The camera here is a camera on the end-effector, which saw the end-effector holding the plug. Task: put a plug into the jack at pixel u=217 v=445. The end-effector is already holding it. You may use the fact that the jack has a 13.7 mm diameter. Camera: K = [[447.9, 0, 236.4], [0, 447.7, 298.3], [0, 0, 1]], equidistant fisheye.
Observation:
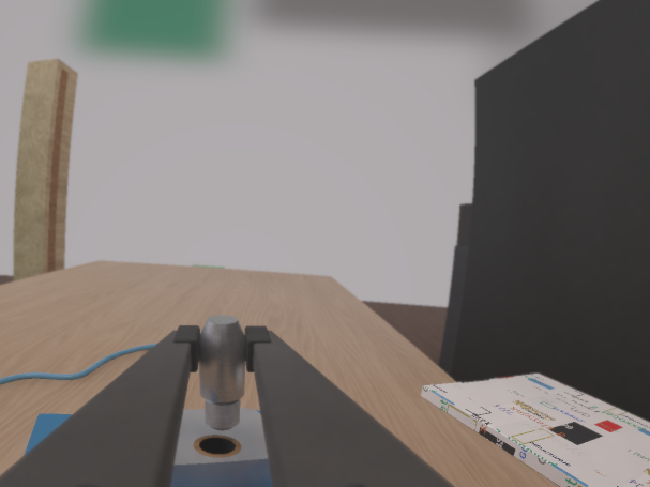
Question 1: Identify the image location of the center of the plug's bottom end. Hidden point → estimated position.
(222, 424)

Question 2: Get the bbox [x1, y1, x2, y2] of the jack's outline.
[199, 437, 235, 454]

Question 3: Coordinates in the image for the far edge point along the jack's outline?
(217, 437)

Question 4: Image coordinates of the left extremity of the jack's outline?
(199, 444)

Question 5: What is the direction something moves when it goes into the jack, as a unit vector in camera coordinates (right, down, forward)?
[-0.06, 0.98, 0.17]

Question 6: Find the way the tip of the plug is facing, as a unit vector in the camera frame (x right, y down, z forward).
[-0.01, 0.97, 0.25]

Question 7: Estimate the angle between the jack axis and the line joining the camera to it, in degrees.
61

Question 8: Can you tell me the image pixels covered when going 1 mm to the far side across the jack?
1.3

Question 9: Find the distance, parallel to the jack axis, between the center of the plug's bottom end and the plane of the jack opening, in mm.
5.8 mm

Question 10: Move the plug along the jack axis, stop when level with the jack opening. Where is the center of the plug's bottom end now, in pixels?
(221, 437)

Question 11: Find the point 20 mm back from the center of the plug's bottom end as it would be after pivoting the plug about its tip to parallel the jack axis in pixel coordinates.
(225, 376)

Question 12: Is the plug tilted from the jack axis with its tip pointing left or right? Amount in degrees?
3 degrees right

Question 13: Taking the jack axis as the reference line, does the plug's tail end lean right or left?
left

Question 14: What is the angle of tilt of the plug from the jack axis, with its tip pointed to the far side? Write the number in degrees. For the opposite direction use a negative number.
5

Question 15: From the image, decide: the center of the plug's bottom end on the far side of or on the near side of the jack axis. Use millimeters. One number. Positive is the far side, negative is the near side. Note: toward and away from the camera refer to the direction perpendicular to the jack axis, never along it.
7.0

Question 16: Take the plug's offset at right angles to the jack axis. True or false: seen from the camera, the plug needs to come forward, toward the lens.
True
